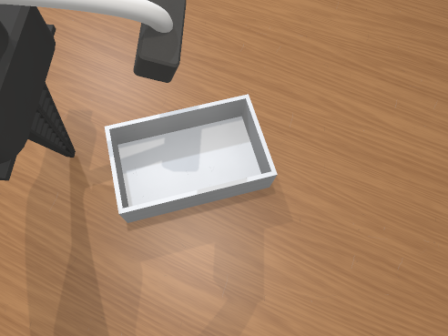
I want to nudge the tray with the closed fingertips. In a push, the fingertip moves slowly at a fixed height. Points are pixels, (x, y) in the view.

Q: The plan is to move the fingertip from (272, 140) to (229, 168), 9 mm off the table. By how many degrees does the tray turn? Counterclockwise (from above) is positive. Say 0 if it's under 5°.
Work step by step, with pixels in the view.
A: In the view, it goes mostly left.
The center of mass is at (189, 159).
The push's line passes below the center of mass.
Pushing left, below the center of mass, turns it clockwise.
Answer: -15
